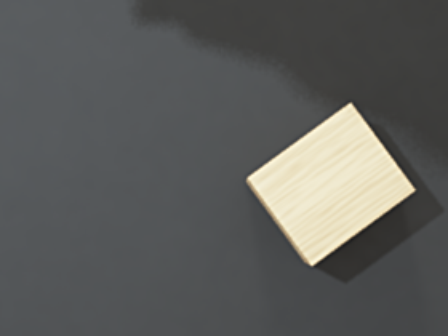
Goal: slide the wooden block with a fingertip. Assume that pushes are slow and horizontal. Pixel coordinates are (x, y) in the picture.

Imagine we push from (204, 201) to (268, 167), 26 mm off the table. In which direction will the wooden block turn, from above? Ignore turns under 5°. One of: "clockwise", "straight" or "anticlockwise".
clockwise
